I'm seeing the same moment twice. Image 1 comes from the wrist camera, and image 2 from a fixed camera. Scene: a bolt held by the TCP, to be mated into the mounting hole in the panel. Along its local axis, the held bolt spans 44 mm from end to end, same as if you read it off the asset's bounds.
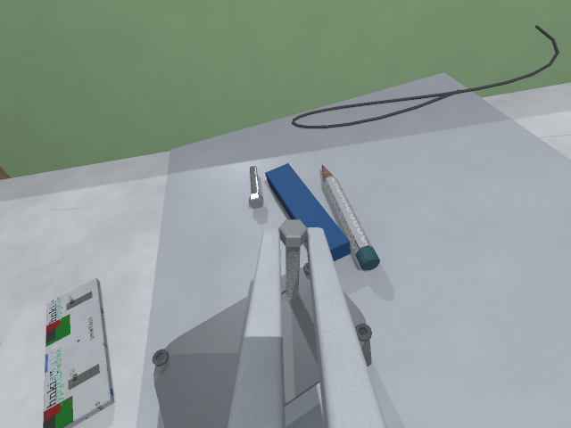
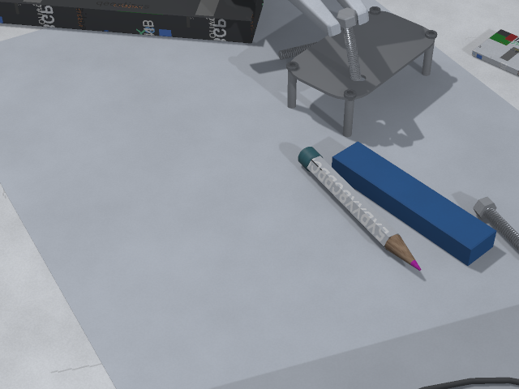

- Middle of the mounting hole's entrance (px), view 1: (286, 295)
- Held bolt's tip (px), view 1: (292, 293)
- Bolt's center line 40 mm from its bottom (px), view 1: (293, 233)
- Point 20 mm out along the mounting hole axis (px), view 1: (277, 269)
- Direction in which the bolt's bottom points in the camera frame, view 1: [0.00, 0.73, 0.68]
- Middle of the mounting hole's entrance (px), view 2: (360, 77)
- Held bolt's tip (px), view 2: (356, 77)
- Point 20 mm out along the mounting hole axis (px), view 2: (362, 47)
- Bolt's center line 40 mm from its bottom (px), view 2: (347, 18)
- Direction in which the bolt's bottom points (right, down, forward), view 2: [0.19, 0.67, 0.71]
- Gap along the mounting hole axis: 0.7 mm
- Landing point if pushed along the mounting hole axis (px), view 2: (356, 78)
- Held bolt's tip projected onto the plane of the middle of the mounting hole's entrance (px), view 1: (292, 294)
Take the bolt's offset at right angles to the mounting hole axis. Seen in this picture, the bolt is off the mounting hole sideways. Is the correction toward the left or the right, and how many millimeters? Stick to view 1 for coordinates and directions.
Toward the left, 2.5 mm
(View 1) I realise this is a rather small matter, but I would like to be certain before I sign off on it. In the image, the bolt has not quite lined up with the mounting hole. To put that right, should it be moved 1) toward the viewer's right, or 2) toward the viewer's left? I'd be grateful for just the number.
2
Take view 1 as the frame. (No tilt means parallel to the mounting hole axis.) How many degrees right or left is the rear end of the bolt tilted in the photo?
11° right.
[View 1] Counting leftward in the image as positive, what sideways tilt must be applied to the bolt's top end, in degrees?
11°
